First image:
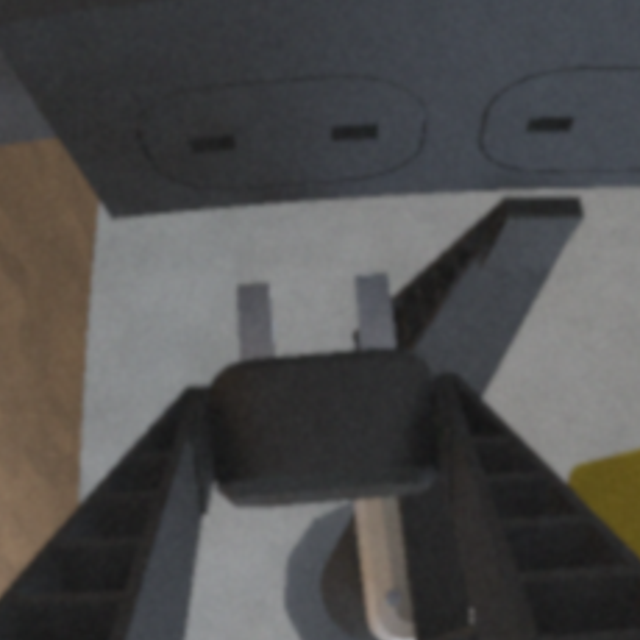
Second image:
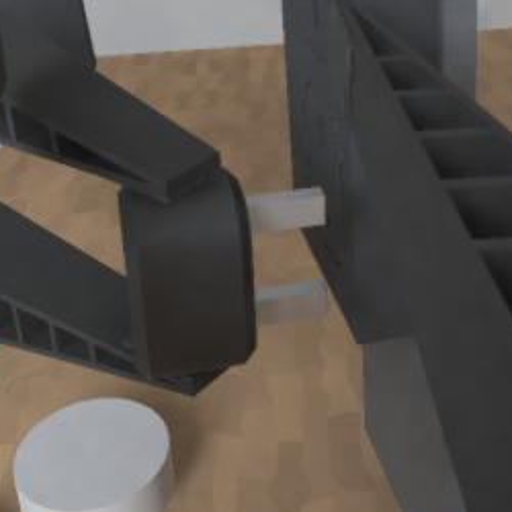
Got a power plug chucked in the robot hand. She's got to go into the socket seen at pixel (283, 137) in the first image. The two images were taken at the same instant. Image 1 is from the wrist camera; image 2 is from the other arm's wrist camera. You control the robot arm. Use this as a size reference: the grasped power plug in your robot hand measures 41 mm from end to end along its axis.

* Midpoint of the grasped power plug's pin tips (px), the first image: (312, 280)
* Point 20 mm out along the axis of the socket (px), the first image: (287, 258)
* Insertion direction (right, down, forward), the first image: [-0.07, -0.99, 0.15]
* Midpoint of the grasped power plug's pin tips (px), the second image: (325, 252)
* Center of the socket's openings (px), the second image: (323, 171)
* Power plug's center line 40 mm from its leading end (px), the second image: (129, 280)
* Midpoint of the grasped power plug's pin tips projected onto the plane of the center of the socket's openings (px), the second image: (372, 244)
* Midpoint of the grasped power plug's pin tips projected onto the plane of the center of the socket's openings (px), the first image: (310, 231)
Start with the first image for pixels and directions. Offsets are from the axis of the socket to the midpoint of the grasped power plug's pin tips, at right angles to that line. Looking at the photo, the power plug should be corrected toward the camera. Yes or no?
Yes
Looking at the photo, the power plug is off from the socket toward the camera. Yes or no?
No
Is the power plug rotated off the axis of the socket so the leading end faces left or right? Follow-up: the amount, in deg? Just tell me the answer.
Left, 1 deg
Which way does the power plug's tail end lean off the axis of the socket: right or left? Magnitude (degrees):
Right, 1 deg
